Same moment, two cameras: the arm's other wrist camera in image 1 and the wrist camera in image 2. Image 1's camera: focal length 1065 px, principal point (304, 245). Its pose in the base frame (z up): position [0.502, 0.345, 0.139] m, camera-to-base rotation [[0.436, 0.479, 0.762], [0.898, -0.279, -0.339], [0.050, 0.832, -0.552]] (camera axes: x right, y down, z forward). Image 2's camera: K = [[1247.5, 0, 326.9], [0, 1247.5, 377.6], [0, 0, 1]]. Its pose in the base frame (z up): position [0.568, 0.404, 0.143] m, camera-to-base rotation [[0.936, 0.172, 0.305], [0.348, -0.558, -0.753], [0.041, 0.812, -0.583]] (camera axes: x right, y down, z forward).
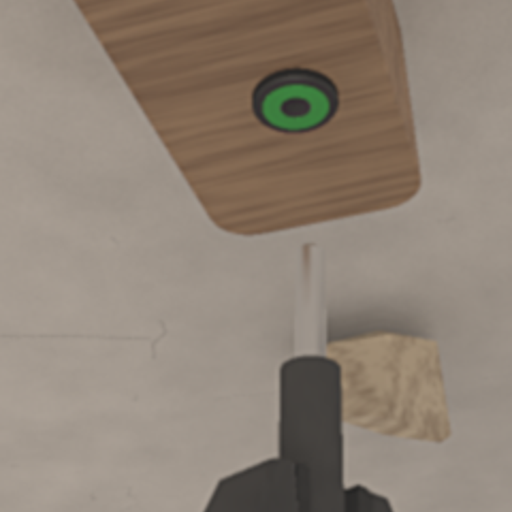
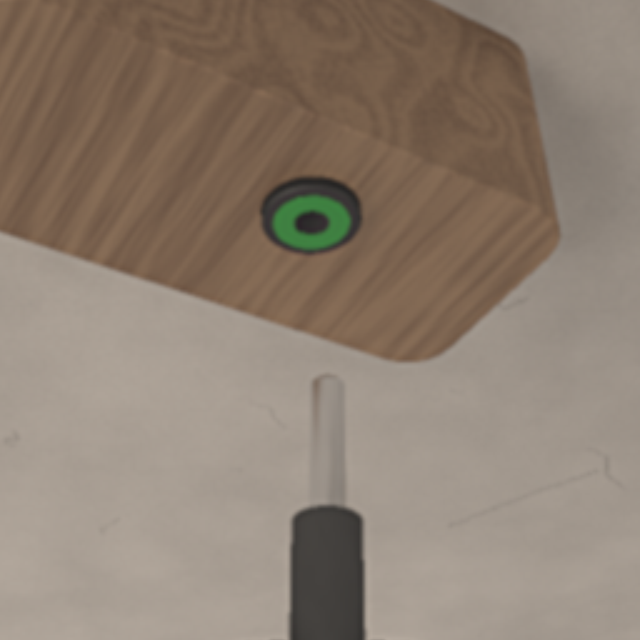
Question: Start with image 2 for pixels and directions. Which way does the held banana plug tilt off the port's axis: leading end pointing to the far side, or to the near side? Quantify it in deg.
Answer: 2 degrees to the near side
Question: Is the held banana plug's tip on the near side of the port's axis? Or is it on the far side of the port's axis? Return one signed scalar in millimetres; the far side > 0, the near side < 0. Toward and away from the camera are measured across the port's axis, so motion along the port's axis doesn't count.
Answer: -0.1
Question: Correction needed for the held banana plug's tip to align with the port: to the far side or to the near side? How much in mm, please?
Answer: 0.1 mm to the far side
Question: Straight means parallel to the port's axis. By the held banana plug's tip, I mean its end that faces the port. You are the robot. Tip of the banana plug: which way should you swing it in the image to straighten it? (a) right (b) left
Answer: b
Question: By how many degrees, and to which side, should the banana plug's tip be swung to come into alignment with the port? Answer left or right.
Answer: 2 degrees, left
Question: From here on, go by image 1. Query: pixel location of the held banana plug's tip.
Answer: (310, 249)
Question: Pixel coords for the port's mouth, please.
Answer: (295, 107)
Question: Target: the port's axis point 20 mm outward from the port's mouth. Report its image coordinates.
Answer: (302, 219)
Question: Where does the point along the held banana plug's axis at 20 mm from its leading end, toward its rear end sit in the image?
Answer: (310, 384)
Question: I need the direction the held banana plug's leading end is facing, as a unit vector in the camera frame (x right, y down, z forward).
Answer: [0.00, -0.83, 0.56]
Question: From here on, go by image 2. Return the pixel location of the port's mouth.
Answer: (311, 223)
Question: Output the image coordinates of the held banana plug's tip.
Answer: (327, 381)
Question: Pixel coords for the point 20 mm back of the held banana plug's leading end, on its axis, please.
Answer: (327, 539)
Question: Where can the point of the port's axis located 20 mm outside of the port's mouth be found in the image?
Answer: (317, 350)
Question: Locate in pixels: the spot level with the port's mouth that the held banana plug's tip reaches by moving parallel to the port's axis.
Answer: (319, 221)
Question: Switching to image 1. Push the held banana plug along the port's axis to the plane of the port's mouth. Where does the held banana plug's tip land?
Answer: (301, 109)
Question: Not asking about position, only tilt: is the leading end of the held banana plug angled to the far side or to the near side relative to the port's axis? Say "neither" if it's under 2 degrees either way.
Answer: neither
